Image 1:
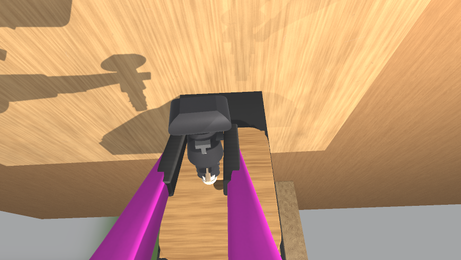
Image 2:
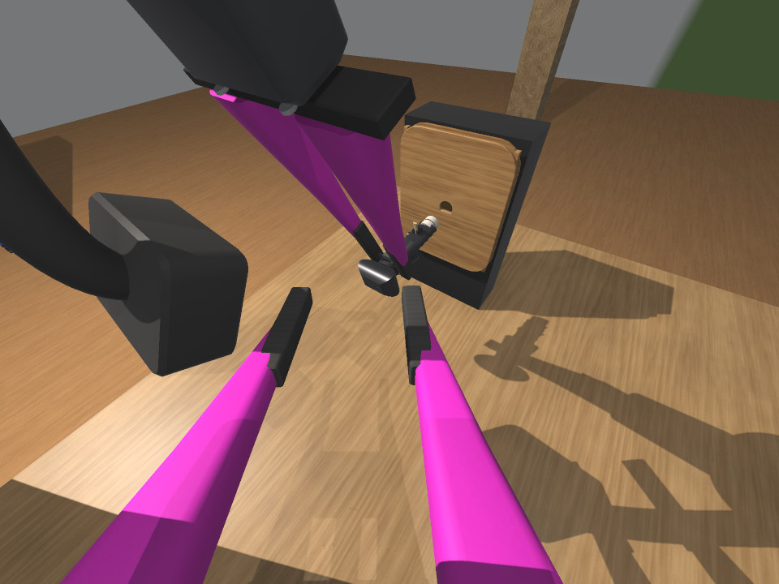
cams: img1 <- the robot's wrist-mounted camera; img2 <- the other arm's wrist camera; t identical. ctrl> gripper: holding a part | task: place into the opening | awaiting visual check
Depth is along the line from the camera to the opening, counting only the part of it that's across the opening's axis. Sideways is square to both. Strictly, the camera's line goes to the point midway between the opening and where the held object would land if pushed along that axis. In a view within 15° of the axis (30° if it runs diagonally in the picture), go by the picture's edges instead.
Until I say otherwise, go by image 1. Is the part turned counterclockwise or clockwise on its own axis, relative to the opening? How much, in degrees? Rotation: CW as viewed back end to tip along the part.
Counterclockwise, 6°

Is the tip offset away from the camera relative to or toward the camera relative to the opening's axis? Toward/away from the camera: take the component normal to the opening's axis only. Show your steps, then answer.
Image 1: tip at [209, 177], opening at [219, 182]
Image 2: tip at [432, 221], opening at [445, 208]
Let g be the gap along the axis, d the offset away from image 1's camera, and s the offset to the right in image 1
s ≈ -6.3 mm
In image 1 it looks 5.3 mm out along the axis: 0.32 g + 0.95 d + 0.05 s = 5.3
In image 2 it looks 13.1 mm out along the axis: 0.64 g + 0.47 d + 0.61 s = 13.1
Solving: g = 29.4 mm, d = -4.0 mm
Answer: Toward

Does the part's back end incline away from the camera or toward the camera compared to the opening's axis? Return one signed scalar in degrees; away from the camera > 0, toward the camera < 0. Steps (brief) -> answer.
Tip at [209, 177]
50 mm back along its center line: [202, 132]
If it were straight, that would be at [197, 144]
The difference has a component of 10.2 px away from the camera
At about 1.65 px/mm, that's 10.2 / 1.65 = 6.2 mm
Its back end leans asin(6.2 / 50) = 7° that way, so its tip points toward the camera
Answer: 7
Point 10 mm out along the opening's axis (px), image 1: [218, 178]
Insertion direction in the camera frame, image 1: [0.04, 0.54, 0.84]
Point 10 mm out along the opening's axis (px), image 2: [439, 213]
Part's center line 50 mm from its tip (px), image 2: [391, 265]
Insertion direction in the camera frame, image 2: [0.59, -0.61, 0.52]
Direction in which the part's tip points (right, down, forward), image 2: [0.62, -0.68, 0.39]
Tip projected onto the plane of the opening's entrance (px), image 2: [452, 203]
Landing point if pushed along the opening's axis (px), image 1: [213, 189]
